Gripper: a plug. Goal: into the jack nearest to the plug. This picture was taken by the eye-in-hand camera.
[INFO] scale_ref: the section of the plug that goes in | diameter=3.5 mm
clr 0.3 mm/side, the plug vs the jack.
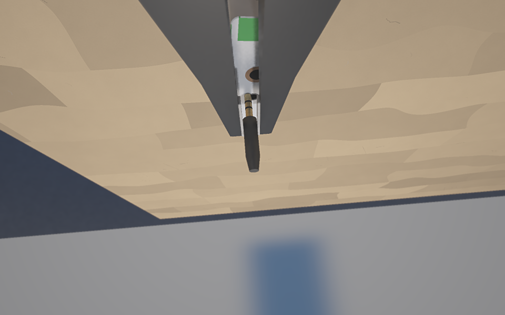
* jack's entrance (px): (253, 96)
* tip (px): (247, 94)
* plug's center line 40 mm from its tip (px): (254, 170)
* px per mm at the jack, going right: 2.0
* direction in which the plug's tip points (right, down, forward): [-0.08, -0.93, 0.37]
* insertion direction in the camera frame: [-0.08, -0.93, 0.37]
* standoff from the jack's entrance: 0.2 mm
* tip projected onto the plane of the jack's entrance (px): (247, 94)
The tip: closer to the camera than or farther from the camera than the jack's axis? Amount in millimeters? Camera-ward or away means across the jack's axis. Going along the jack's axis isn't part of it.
closer, 2.2 mm
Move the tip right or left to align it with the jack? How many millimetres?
right, 2.9 mm
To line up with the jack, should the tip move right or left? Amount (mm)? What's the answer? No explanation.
right, 2.9 mm
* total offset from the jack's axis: 3.6 mm
